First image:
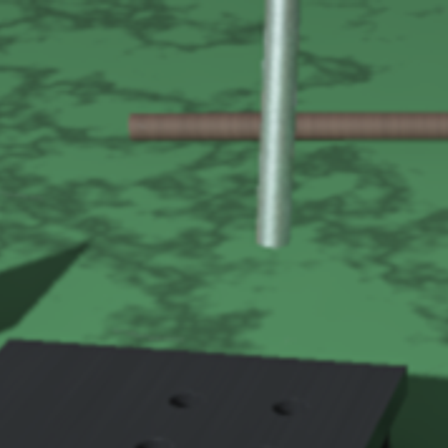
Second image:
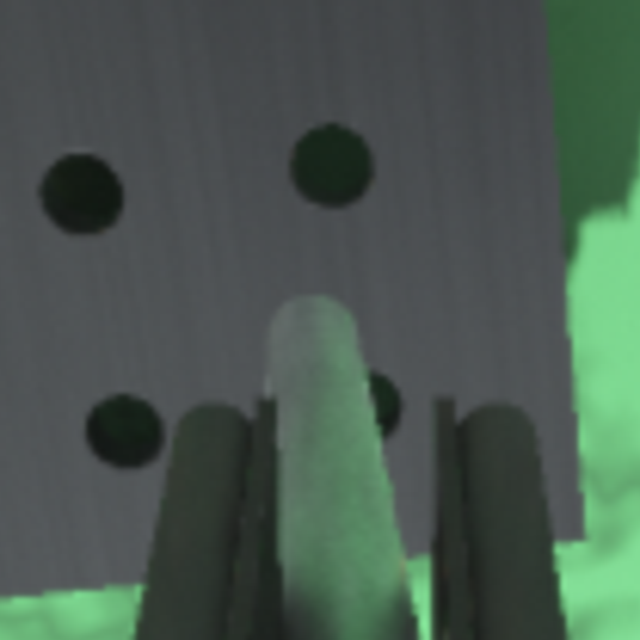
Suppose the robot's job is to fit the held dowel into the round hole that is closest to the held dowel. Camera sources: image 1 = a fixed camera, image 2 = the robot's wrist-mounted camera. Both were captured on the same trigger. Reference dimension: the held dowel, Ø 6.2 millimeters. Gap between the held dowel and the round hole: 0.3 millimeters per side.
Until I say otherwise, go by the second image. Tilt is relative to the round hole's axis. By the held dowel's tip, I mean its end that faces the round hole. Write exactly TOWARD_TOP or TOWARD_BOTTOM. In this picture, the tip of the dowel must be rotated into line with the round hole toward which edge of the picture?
TOWARD_TOP

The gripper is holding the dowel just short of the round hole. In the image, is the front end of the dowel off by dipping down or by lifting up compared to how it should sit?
down

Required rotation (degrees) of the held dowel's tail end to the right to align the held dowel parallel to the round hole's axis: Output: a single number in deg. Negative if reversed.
-5

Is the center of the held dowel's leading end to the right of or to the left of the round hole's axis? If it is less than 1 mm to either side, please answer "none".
none
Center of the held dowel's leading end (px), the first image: (273, 241)
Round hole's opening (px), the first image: (290, 407)
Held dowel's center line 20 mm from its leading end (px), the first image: (277, 135)
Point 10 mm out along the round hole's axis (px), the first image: (287, 359)
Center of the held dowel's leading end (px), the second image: (312, 340)
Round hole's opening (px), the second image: (332, 166)
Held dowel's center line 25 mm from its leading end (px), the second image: (325, 444)
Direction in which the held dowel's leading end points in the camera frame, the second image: [-0.06, -0.40, 0.92]
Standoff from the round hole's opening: 35.3 mm
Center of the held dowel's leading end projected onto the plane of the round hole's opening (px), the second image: (333, 209)
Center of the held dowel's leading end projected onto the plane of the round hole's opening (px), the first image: (283, 414)
